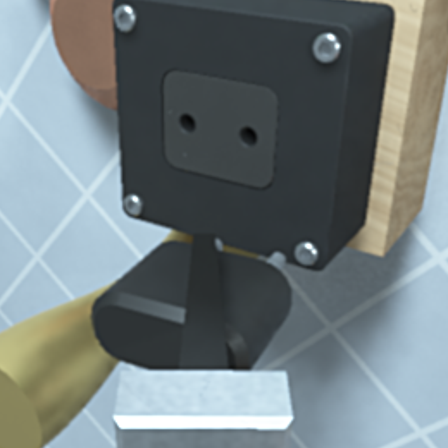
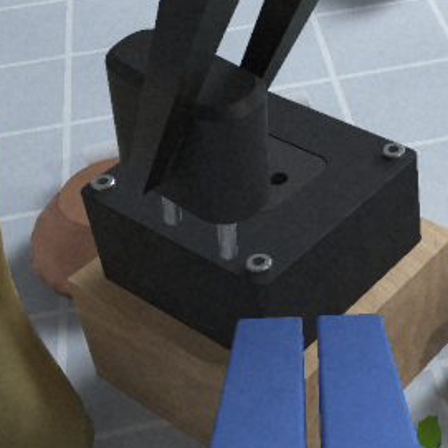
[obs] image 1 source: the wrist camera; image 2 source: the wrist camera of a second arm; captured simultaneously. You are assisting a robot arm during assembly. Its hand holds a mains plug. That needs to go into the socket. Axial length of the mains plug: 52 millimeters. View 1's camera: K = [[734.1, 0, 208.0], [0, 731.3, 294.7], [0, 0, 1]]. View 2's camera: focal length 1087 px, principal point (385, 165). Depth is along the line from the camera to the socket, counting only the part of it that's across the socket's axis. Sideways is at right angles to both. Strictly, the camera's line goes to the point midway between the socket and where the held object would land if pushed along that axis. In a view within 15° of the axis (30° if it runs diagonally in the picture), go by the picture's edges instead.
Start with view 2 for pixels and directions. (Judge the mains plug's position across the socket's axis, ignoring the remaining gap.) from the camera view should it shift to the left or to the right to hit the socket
to the right

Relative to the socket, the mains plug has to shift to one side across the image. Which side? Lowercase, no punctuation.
right

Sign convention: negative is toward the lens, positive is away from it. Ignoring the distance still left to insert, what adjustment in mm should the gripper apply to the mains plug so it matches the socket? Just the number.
30.1

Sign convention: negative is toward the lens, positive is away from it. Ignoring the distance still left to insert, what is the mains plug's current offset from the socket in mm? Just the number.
-30.1

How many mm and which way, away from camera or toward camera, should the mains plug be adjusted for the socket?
30.1 mm away from the camera.

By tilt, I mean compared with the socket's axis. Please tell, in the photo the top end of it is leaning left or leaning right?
right

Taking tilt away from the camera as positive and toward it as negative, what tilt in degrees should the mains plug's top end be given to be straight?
+4°

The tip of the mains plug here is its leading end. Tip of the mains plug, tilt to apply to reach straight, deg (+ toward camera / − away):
4°

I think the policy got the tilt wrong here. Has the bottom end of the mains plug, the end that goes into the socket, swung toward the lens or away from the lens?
away
